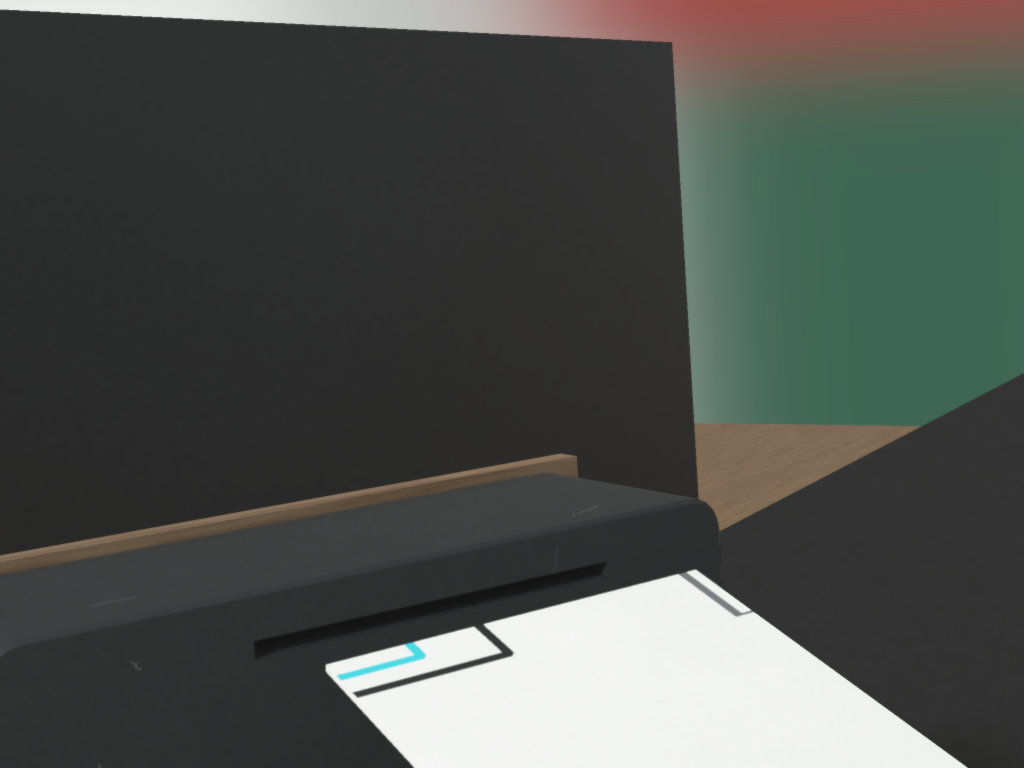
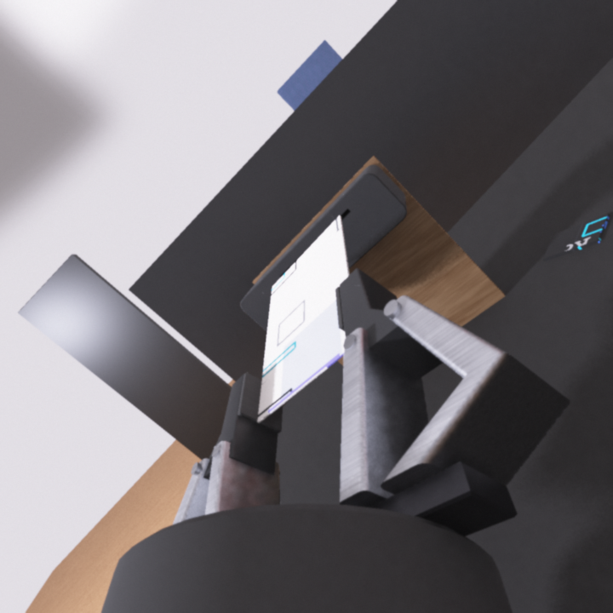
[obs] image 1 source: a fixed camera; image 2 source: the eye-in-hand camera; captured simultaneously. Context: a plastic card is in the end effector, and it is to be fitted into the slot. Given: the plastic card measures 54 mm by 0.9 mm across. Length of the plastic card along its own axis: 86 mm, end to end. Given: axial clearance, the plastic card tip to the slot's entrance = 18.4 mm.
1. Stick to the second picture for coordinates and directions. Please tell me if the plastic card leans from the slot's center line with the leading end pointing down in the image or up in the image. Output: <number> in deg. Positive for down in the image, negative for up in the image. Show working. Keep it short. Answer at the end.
Leading end at (304, 253)
50 mm back along its center line: (304, 318)
If it were straight, that would be at (279, 292)
The difference has a component of 26.0 px down in the image
At about 2.23 px/mm, that's 26.0 / 2.23 = 11.7 mm
Its tail end leans asin(11.7 / 50) = 14° that way, so its leading end points up in the image
Final answer: -14
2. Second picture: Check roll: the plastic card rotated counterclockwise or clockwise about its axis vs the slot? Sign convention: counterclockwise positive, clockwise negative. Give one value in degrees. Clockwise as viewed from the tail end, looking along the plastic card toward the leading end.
2
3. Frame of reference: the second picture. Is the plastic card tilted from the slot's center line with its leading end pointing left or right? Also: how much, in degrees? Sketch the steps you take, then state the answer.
Leading end at (304, 253)
50 mm back along its center line: (304, 318)
If it were straight, that would be at (279, 292)
The difference has a component of 22.9 px right
At about 2.42 px/mm, that's 22.9 / 2.42 = 9.5 mm
Its tail end leans asin(9.5 / 50) = 11° that way, so its leading end points left
Final answer: Left, 11°
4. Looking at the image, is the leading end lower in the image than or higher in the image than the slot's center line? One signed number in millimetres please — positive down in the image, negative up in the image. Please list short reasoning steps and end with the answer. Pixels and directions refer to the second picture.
Leading end at (304, 253), slot at (313, 245)
Gap along the axis ≈ 18.4 mm
Pushed straight in, it lands at (311, 243)
Its miss has a component of 2.3 px up in the image
Scale that way ≈ 1.76 px/mm
Offset = 2.3 / 1.76 = 1.3 mm
Final answer: -1.3
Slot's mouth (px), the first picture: (442, 607)
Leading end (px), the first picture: (521, 616)
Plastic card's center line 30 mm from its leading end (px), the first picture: (662, 739)
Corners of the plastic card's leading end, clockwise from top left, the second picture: (337, 217), (338, 218), (275, 285), (273, 284)
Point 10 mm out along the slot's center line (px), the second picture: (310, 251)
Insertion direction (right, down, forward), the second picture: [0.20, -0.43, 0.88]
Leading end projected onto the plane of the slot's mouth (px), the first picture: (442, 593)
